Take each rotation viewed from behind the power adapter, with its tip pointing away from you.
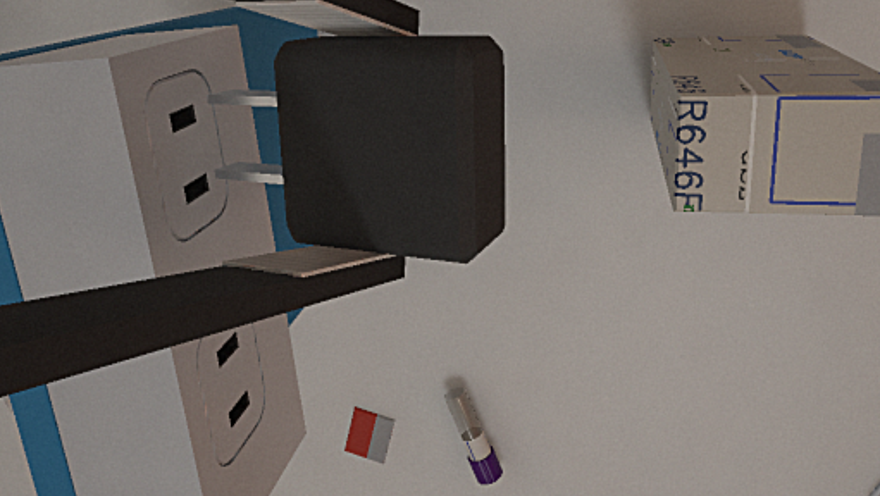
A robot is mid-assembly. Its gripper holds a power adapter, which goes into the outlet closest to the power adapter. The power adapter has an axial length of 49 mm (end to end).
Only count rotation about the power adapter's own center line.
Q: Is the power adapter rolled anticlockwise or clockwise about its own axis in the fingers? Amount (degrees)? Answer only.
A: 12.7° anticlockwise

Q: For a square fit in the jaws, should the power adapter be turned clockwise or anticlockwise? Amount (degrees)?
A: 12.7° clockwise
